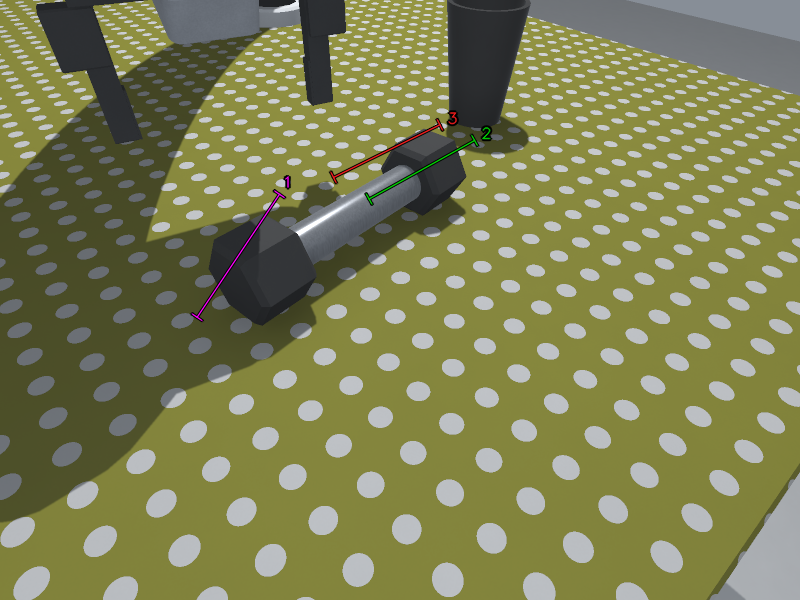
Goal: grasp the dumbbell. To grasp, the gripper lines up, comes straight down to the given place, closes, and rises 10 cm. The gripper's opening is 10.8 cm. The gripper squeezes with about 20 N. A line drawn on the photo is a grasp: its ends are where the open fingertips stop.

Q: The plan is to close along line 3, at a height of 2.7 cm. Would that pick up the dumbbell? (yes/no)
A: no

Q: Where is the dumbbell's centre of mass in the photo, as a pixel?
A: (353, 214)
